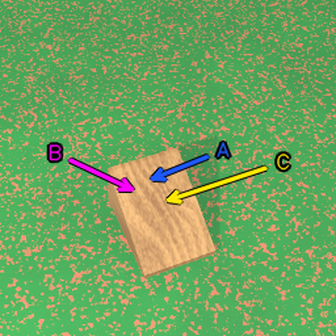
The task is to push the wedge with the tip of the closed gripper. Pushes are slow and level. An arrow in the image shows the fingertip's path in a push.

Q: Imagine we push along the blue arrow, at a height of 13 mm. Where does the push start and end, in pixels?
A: From [207, 156] to [153, 178]

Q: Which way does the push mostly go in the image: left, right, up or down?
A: left

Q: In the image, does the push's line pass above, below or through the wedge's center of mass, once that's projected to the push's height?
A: Above it

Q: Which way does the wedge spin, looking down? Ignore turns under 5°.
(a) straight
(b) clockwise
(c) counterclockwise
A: c
